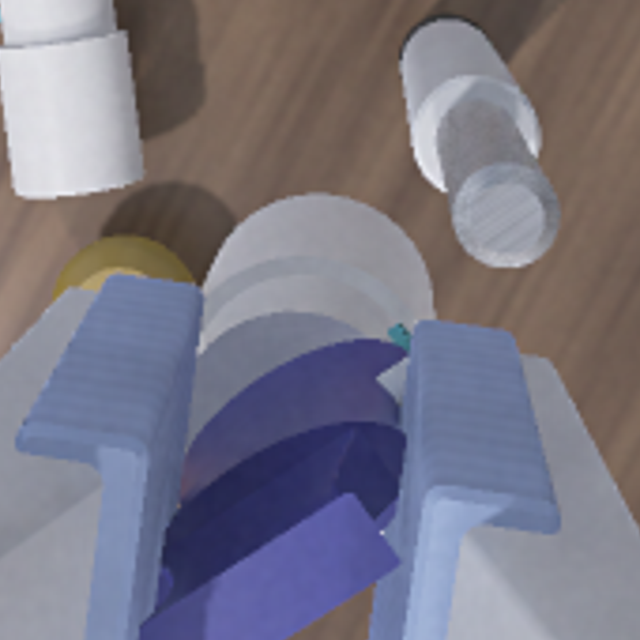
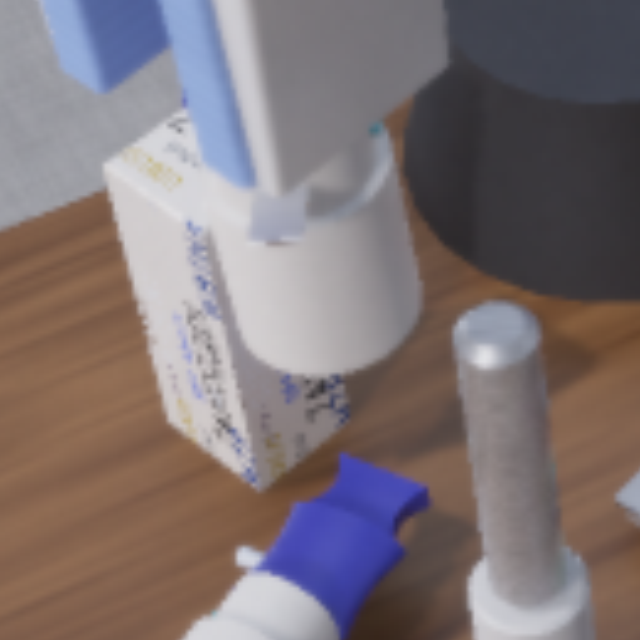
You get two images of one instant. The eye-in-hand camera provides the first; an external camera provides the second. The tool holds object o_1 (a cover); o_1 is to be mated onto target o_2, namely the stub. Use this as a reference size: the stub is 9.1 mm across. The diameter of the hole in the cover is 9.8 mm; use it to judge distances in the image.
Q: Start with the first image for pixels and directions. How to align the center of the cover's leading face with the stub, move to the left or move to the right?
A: right
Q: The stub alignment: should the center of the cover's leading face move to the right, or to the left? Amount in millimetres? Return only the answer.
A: 15.8 mm right
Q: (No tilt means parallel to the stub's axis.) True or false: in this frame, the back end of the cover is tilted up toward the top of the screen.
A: False
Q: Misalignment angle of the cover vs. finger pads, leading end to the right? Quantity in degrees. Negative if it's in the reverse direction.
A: 1
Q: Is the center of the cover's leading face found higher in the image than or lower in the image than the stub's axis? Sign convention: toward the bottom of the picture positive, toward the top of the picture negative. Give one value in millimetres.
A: 7.5
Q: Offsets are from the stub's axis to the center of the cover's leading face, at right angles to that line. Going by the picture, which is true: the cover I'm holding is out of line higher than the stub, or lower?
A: lower
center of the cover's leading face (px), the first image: [319, 304]
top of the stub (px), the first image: [507, 219]
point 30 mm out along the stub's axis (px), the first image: [541, 306]
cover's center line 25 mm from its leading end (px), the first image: [301, 400]
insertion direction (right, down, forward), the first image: [0.07, -0.07, 0.99]
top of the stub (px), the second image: [495, 325]
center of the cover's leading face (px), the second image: [330, 307]
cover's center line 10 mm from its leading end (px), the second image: [314, 242]
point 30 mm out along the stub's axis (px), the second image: [468, 117]
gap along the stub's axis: 0.5 mm
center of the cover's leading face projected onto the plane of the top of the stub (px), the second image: [331, 310]
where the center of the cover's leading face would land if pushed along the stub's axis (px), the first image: [319, 303]
